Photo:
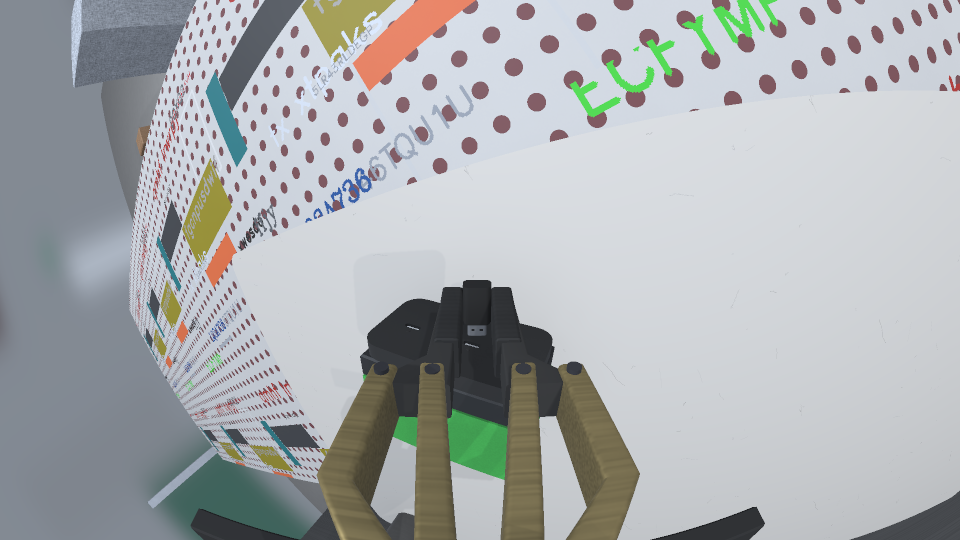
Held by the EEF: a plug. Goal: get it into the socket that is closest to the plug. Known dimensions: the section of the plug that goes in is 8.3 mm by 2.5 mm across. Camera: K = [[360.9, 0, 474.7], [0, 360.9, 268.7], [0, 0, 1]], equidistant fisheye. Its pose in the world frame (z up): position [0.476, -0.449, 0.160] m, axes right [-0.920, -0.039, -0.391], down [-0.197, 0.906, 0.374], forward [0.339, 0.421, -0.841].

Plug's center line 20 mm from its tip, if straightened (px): (479, 294)

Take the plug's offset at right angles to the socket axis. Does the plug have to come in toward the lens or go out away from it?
out
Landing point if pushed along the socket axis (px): (476, 346)
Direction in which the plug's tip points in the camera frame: [0.00, 0.91, 0.41]

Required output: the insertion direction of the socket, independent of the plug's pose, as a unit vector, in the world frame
[0.00, 1.00, 0.00]

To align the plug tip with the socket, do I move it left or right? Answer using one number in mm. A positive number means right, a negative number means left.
-2

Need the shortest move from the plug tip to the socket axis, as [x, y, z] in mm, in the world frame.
[2.4, 0.0, -0.9]

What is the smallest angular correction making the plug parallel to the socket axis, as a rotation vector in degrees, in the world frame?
[0, 0, -2]
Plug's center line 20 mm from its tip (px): (477, 294)

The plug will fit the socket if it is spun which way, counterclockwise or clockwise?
clockwise
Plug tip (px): (477, 334)
